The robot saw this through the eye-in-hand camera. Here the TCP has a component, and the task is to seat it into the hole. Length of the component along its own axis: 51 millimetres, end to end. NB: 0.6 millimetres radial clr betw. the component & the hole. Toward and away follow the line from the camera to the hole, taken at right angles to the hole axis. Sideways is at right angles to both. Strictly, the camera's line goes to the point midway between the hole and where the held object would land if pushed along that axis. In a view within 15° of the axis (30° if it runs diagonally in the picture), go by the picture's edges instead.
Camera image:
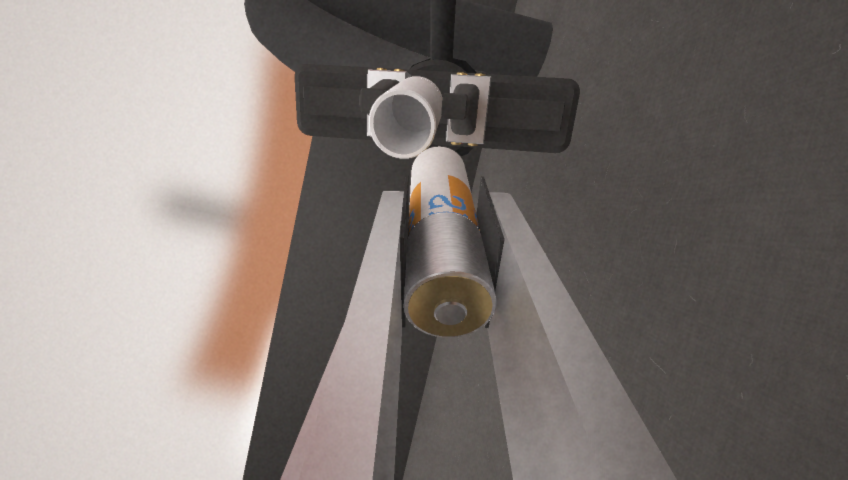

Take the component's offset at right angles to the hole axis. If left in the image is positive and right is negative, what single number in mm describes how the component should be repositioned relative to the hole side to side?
+13.7 mm
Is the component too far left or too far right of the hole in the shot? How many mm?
Right, 13.7 mm
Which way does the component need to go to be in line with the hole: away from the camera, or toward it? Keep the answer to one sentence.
It needs to go toward the camera.
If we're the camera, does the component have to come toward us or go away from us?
toward us
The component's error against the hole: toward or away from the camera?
Away
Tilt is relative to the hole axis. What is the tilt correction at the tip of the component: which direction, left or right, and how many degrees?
Right, 8°
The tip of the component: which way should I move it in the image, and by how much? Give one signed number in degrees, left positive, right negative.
-8°
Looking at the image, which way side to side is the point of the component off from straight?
Left
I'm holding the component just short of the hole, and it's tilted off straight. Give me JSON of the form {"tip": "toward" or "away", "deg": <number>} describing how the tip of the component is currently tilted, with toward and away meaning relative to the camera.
{"tip": "toward", "deg": 2}
